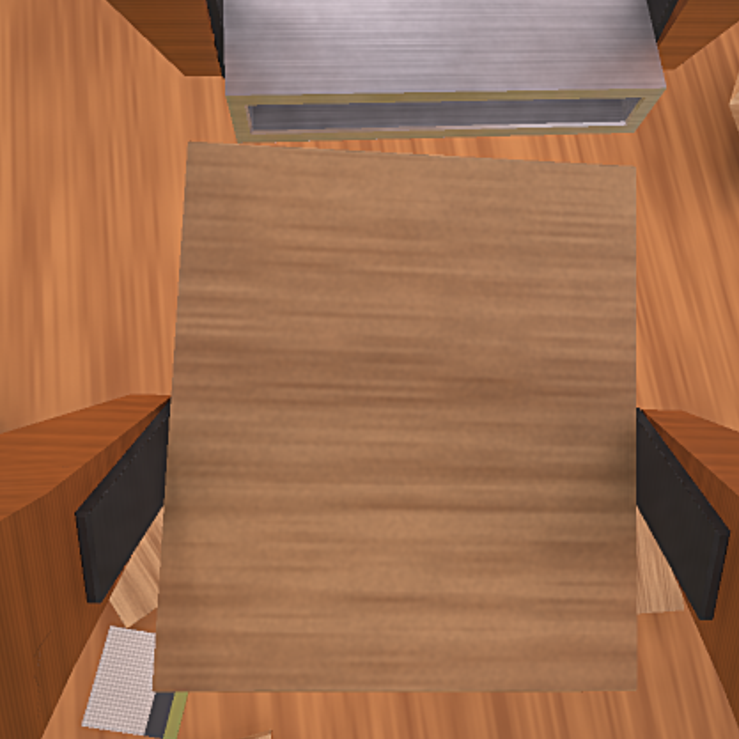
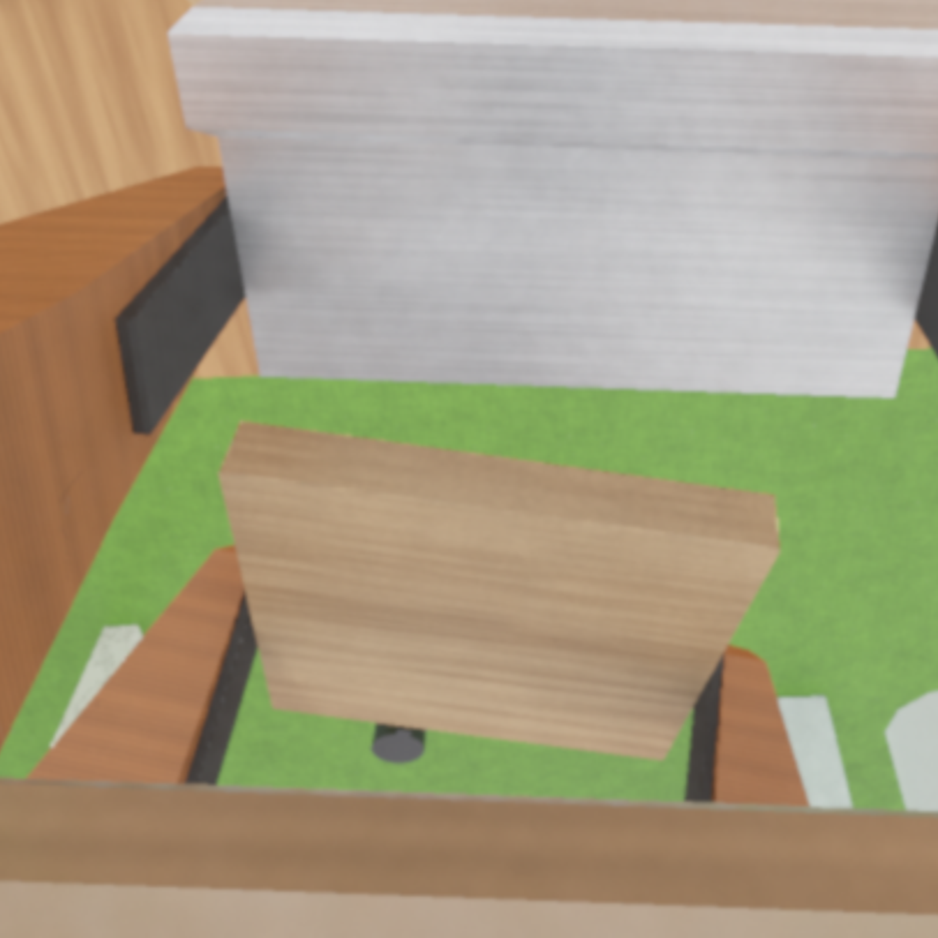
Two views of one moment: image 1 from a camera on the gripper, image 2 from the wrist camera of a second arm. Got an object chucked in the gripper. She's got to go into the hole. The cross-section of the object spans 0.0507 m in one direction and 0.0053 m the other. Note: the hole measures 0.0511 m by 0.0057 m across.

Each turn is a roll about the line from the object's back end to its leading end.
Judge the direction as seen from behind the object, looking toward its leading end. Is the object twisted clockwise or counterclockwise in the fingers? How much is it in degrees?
4 degrees clockwise
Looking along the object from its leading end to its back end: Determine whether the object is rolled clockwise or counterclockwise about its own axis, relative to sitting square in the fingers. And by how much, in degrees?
4 degrees counterclockwise
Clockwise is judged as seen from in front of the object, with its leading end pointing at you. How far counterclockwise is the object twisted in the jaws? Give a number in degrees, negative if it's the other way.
4
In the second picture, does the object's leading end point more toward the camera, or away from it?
toward
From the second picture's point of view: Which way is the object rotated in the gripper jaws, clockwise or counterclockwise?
counterclockwise
